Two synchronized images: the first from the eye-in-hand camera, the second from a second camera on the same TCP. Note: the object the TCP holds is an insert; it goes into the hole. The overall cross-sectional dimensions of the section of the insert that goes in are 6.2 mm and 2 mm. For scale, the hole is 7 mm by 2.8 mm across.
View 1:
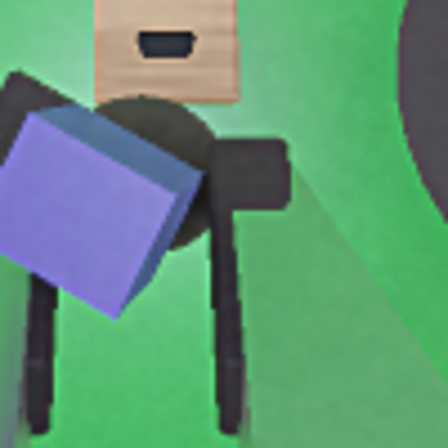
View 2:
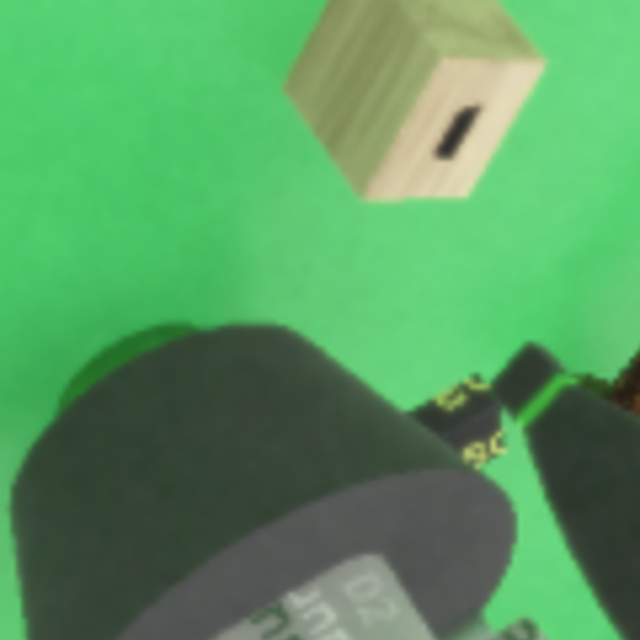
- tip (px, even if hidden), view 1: [180, 153]
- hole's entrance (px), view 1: [166, 44]
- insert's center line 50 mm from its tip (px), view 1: [120, 187]
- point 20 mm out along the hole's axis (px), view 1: [169, 37]
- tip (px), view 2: [512, 365]
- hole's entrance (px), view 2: [456, 132]
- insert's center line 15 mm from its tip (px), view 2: [611, 482]
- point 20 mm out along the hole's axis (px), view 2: [565, 276]
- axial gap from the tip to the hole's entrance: 28.9 mm
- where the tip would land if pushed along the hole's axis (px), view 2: [351, 141]
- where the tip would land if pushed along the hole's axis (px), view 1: [174, 150]

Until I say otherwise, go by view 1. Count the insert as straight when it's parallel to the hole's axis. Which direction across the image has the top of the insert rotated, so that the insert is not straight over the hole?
Left

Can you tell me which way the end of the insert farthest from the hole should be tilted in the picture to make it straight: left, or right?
Right

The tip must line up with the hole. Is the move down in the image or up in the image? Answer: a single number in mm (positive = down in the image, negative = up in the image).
-12.1

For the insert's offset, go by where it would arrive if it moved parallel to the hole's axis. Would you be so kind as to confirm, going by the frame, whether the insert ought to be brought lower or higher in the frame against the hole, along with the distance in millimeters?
Higher, 12.1 mm

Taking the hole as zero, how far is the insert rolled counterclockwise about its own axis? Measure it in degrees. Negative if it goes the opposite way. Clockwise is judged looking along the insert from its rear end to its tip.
-28.0

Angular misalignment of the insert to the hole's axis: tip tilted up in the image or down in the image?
up

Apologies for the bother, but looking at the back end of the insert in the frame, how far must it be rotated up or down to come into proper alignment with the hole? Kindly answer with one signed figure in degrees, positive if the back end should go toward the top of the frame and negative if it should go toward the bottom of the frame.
+2.2°
